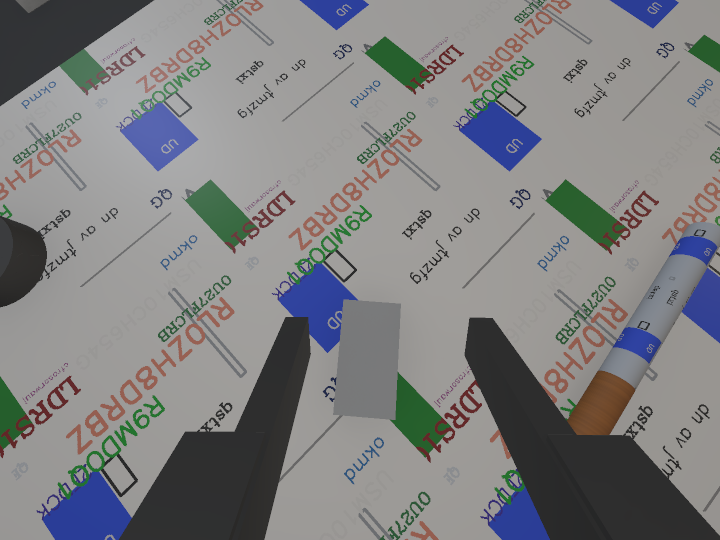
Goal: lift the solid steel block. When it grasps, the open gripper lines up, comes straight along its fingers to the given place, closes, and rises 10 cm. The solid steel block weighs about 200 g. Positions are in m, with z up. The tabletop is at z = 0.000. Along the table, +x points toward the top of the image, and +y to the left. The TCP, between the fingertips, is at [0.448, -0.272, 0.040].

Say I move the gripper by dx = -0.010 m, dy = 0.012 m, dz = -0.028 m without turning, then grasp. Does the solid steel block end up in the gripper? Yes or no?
Yes

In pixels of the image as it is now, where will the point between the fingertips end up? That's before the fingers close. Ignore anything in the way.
[359, 356]

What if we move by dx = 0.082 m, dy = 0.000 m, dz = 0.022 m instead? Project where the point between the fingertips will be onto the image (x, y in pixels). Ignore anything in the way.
[387, 129]
